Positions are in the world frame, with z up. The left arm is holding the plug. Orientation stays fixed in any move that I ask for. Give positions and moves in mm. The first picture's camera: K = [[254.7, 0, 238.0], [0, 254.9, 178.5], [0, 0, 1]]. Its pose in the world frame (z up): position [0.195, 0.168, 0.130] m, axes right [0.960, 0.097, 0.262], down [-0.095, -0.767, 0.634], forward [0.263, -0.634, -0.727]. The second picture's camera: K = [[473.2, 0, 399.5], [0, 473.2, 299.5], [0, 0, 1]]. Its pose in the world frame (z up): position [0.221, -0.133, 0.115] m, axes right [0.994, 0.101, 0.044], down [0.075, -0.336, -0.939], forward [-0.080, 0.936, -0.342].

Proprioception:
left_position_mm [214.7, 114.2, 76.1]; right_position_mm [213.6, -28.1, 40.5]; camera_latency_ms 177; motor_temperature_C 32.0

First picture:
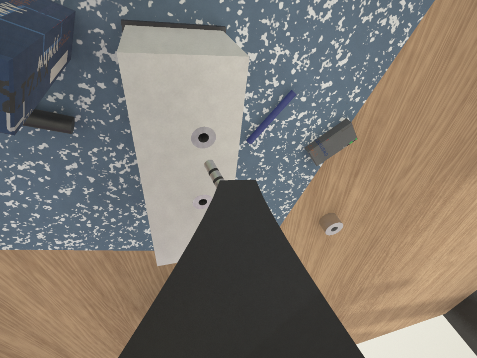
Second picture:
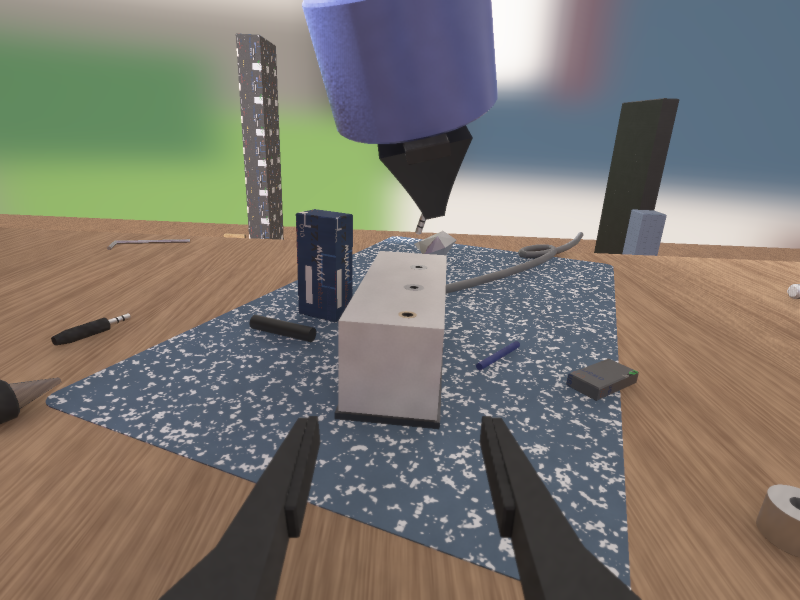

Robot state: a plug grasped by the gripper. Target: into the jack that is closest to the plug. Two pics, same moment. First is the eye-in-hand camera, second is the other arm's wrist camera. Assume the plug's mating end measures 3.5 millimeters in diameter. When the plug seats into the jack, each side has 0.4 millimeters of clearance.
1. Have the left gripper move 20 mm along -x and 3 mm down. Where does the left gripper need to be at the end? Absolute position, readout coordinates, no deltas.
[194.7, 114.2, 73.1]
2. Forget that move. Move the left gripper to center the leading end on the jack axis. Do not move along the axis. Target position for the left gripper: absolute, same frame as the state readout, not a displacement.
[216.3, 112.5, 76.1]
